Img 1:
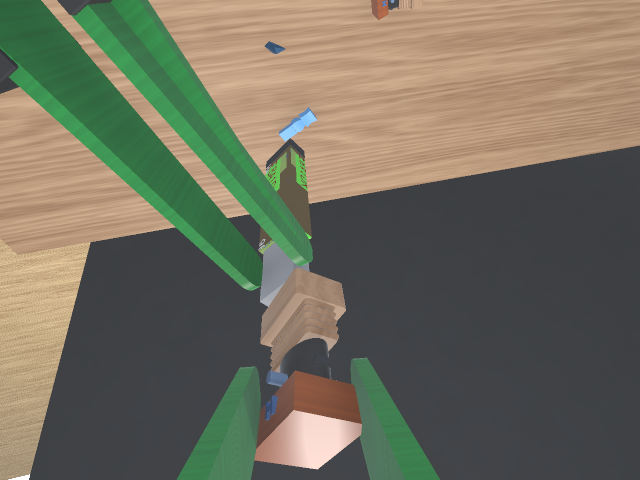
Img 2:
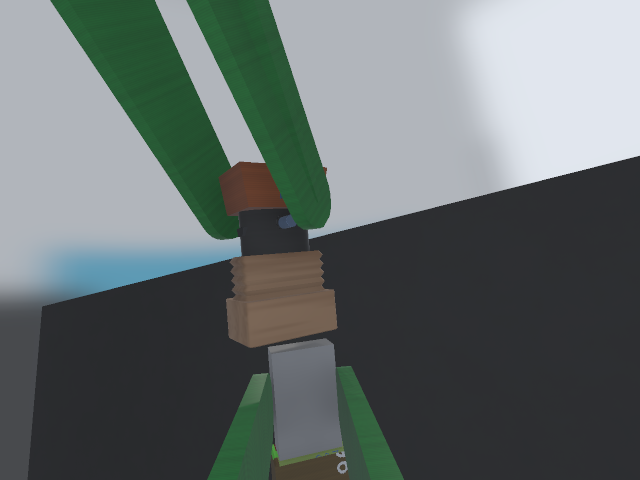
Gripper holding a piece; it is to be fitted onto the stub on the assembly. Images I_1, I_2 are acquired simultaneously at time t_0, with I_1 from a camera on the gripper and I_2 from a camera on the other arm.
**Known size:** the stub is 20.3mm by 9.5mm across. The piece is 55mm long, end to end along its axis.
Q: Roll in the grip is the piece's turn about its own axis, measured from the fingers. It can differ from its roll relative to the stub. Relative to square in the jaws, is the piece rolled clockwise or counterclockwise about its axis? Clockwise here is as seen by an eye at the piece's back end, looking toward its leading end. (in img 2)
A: Clockwise
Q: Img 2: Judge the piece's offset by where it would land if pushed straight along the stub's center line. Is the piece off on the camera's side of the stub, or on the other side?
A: the other side
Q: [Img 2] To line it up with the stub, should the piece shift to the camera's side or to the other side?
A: the camera's side
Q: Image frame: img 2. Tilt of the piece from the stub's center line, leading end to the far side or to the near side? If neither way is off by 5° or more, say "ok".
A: ok
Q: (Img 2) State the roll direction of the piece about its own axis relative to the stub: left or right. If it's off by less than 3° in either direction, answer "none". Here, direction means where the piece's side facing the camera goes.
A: Right
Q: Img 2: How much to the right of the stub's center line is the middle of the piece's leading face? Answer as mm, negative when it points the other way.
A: -5
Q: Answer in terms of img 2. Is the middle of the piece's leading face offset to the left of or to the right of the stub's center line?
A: Left
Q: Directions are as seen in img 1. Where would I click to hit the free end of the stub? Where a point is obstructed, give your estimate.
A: [284, 294]
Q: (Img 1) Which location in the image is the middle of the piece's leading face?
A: [300, 300]
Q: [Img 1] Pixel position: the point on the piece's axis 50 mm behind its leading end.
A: [306, 426]
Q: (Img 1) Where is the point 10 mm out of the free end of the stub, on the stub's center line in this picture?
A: [284, 313]
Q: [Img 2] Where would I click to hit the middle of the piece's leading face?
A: [283, 333]
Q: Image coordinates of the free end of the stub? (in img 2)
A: [300, 345]
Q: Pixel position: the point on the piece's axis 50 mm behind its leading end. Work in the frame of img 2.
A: [271, 187]
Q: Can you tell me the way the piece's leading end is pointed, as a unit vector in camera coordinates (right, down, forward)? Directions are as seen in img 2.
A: [0.08, 1.00, -0.04]
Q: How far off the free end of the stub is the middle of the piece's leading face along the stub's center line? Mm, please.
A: 4 mm
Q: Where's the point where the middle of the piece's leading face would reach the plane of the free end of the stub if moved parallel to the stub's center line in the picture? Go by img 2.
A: [284, 344]
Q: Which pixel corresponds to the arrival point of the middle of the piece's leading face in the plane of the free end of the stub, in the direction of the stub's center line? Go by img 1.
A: [300, 293]
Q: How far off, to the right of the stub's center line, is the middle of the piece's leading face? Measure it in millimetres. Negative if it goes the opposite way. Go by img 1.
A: +6
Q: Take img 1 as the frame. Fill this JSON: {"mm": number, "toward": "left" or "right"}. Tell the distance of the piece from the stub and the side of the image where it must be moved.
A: {"mm": 6, "toward": "left"}
